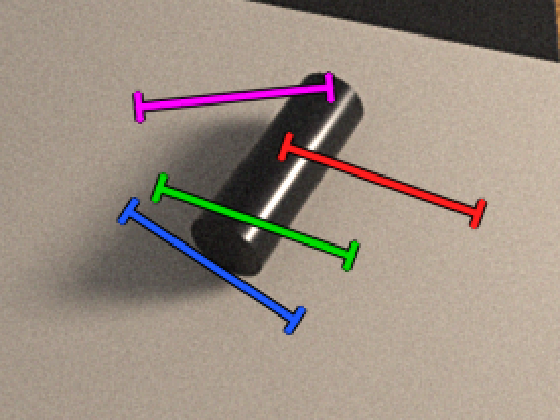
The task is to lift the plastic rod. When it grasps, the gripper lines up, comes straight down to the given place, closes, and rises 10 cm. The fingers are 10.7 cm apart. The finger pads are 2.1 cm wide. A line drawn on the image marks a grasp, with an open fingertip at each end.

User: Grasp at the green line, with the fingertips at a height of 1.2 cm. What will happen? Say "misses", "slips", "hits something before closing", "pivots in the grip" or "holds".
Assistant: holds
